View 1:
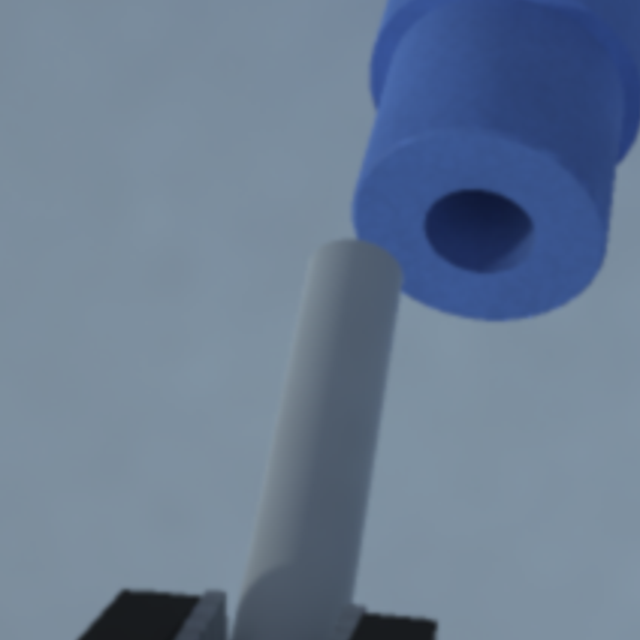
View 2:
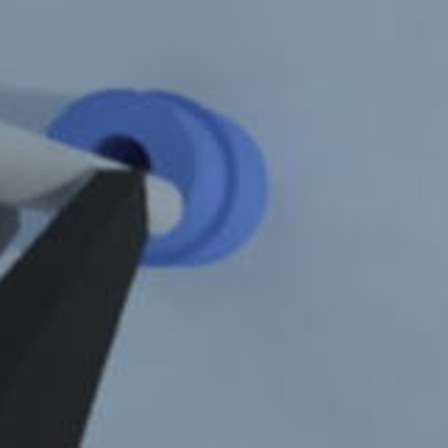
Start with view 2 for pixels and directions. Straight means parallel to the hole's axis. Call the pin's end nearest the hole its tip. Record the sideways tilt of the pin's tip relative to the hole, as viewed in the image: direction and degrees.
Right, 3°
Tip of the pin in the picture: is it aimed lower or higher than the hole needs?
lower
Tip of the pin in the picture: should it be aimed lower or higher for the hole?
higher
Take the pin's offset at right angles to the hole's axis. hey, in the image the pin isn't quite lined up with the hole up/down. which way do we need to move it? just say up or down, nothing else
up
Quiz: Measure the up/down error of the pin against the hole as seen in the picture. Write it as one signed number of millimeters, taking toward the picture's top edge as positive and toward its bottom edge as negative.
-6 mm
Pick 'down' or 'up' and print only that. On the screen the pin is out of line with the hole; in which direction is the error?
down
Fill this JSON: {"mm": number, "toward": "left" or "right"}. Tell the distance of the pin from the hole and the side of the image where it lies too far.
{"mm": 9, "toward": "right"}
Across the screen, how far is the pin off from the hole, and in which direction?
9 mm to the right
